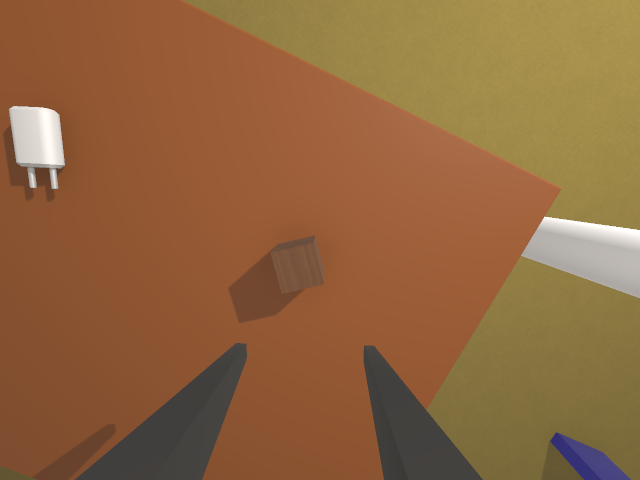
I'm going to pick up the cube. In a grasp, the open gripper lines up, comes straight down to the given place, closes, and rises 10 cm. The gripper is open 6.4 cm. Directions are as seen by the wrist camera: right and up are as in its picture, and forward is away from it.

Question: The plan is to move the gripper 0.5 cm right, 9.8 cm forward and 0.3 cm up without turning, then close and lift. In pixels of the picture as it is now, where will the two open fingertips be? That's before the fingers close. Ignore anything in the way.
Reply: [280, 304] and [352, 305]

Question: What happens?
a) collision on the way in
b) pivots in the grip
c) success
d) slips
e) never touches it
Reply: e

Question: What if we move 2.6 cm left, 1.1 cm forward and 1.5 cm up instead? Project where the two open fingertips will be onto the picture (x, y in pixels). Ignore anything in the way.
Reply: [208, 317] and [317, 319]

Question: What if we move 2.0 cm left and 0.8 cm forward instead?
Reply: [216, 345] and [327, 347]

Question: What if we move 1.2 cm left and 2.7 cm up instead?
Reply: [225, 301] and [342, 303]
